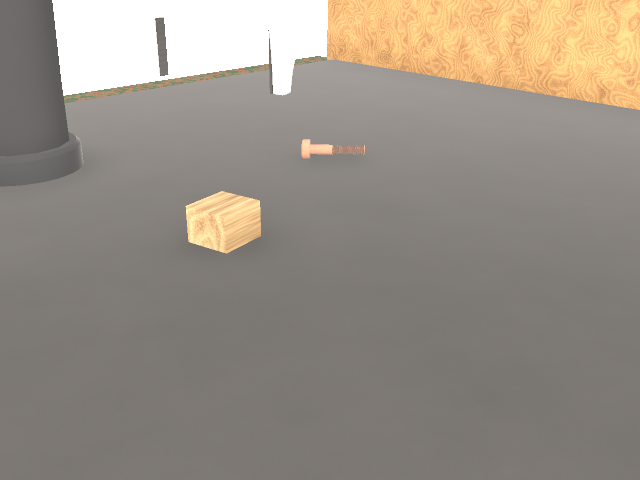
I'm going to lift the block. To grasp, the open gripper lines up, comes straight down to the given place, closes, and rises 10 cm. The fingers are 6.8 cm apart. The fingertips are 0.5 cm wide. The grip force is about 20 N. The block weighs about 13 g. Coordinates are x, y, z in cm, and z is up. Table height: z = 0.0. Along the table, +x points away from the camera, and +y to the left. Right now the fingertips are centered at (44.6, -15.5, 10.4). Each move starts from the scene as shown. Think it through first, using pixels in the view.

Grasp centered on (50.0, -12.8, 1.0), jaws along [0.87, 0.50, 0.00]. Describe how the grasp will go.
Open fingertips: (170, 208) and (211, 246)
Their height above the table: 1.0 cm
Way in: clear.
The fingers overlap it by 1.2 cm from their tips.
They meet a corner or a slope.
That's too steep for friction to hold.
Answer: It slips out as the fingers close.

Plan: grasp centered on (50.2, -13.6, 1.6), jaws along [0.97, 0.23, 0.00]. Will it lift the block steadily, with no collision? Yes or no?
Open fingertips: (198, 196) and (208, 237)
Their height above the table: 1.6 cm
Way in: clear.
The fingers overlap it by 0.6 cm from their tips.
They meet a corner or a slope.
That's too steep for friction to hold.
Answer: No

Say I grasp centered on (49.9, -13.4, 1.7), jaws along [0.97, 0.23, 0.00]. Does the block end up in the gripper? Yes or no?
Open fingertips: (196, 196) and (205, 238)
Their height above the table: 1.7 cm
Way in: clear.
The fingers overlap it by 0.5 cm from their tips.
They meet a corner or a slope.
That's too steep for friction to hold.
Answer: No
